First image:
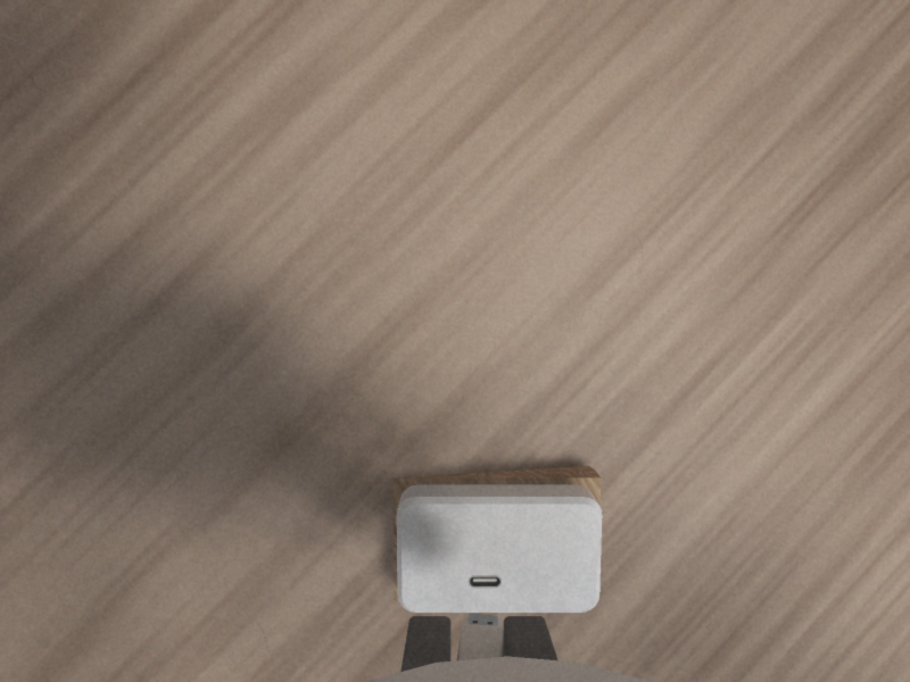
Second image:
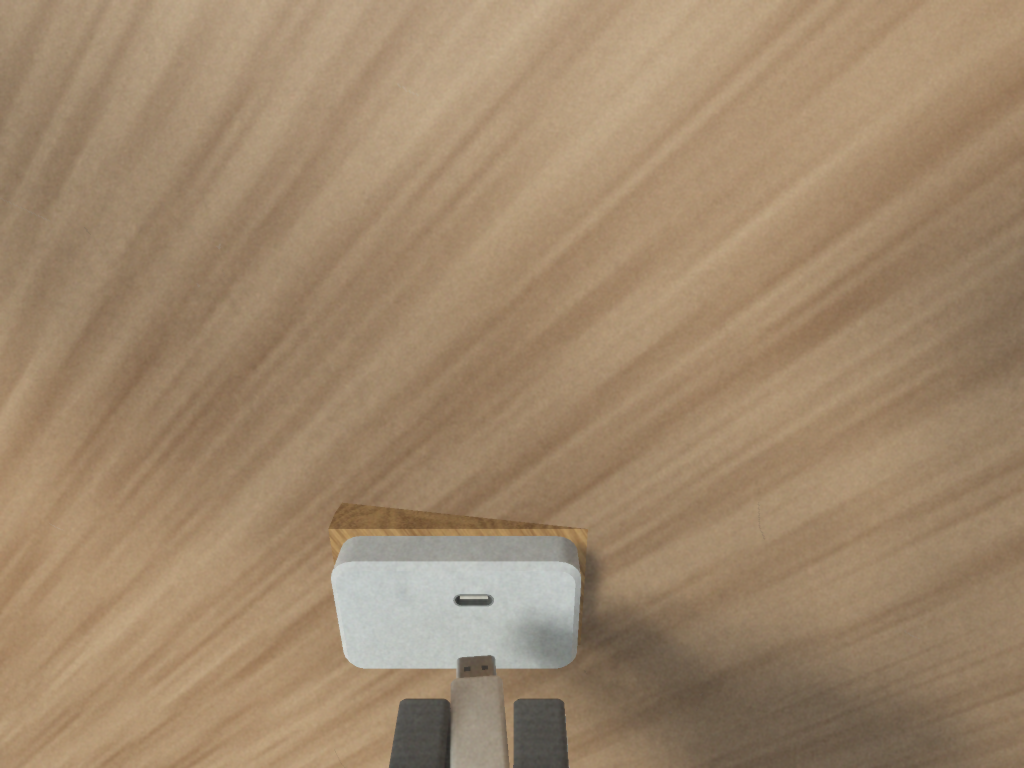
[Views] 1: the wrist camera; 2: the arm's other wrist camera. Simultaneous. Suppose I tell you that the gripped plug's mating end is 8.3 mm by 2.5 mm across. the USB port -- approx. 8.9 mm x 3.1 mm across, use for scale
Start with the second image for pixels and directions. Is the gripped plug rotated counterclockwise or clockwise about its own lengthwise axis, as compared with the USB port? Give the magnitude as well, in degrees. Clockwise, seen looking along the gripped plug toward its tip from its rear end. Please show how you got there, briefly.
Across its tip, its midline runs from [456, 660] to [494, 658]
Matched to the USB port, that would run from [456, 660] to [494, 658]
So it's rolled about 0°
So: 0 degrees
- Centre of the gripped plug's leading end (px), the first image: [483, 618]
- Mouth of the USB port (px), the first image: [485, 581]
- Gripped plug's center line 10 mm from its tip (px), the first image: [481, 645]
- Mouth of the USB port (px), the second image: [473, 600]
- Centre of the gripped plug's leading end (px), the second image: [475, 659]
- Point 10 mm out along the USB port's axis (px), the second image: [470, 633]
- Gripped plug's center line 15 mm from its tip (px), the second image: [478, 723]
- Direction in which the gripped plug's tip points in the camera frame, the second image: [-0.09, -0.44, 0.90]
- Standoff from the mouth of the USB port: 16.9 mm
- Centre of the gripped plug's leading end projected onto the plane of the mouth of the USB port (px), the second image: [479, 600]
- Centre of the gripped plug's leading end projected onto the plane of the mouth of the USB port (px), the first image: [479, 581]
